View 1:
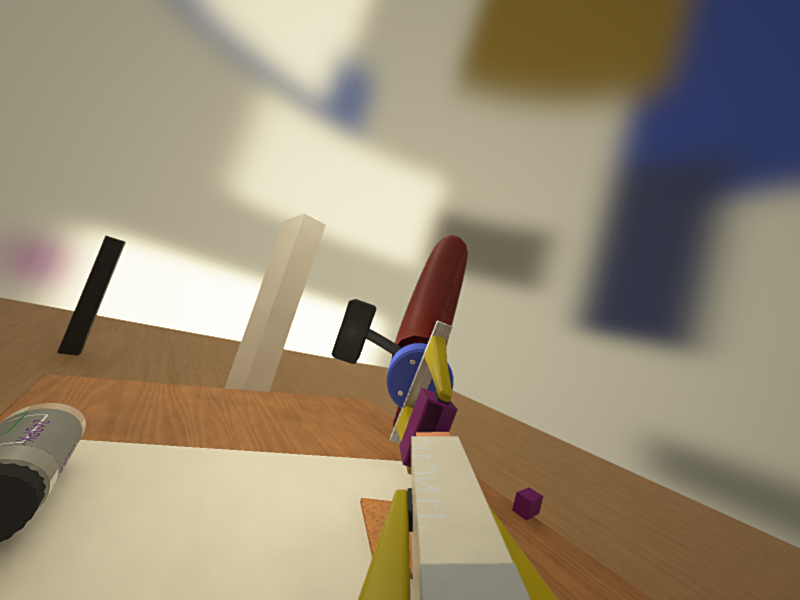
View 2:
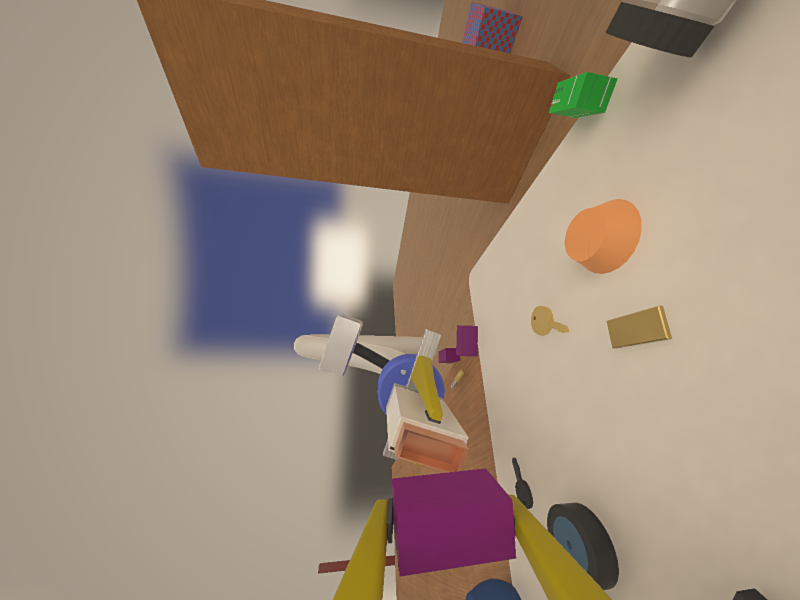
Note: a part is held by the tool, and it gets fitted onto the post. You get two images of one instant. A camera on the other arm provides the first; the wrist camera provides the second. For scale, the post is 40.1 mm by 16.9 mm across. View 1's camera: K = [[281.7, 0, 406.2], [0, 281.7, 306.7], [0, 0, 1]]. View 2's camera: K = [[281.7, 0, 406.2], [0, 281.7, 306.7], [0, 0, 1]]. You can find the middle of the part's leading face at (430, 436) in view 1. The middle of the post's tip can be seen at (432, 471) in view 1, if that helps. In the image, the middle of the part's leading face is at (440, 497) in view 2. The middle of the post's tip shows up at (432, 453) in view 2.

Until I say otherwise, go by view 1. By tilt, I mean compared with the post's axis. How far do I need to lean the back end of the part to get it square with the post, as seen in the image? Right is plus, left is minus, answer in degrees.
5.3°
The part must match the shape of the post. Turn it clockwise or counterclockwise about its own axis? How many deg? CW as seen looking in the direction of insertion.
Clockwise, 21.0°
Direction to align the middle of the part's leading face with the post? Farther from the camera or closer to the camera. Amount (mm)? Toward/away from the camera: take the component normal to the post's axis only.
Farther, 1.1 mm
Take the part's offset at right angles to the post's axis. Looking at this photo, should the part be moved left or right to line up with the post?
It should be moved left.
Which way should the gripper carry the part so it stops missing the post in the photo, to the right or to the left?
It should carry it to the left.
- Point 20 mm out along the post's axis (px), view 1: (428, 451)
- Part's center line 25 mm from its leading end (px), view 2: (457, 536)
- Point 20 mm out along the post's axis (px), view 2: (439, 473)
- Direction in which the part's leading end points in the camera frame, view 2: [-0.13, 0.08, 0.99]
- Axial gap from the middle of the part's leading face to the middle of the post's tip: 35.0 mm
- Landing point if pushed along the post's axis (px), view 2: (428, 456)
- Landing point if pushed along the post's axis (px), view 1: (437, 468)
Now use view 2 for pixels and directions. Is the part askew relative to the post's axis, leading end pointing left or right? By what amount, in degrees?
Left, 3.6°
